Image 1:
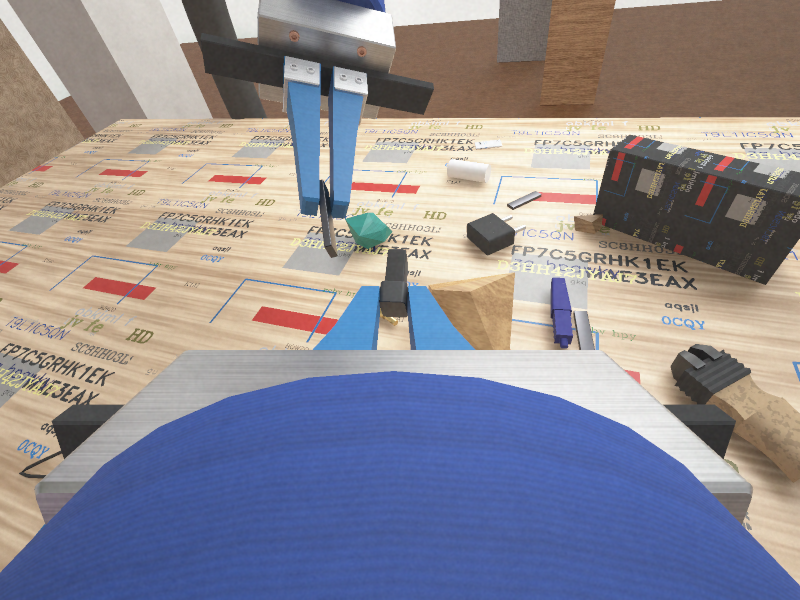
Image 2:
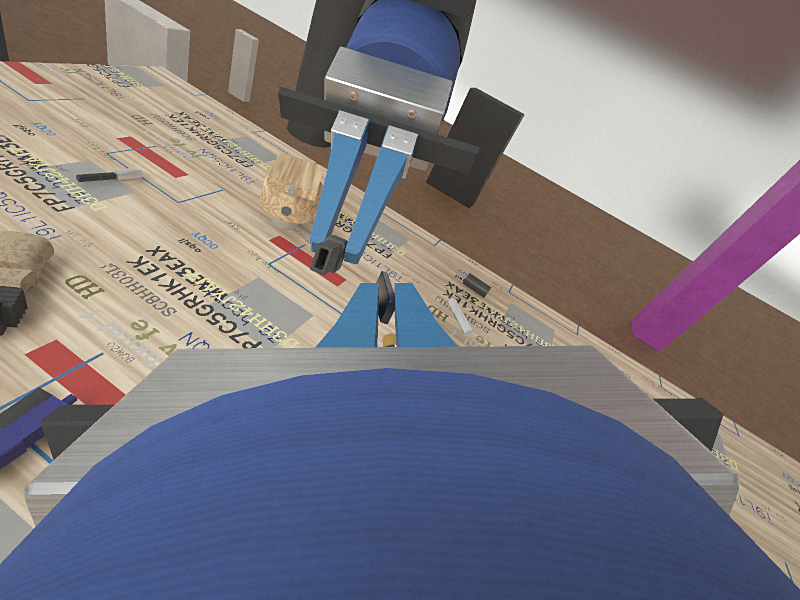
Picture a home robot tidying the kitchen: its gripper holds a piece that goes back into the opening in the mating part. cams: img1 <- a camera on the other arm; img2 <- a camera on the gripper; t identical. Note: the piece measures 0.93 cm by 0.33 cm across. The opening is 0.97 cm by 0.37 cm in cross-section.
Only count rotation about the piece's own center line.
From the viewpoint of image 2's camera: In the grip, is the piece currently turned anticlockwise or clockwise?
Clockwise
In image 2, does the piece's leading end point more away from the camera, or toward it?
Away
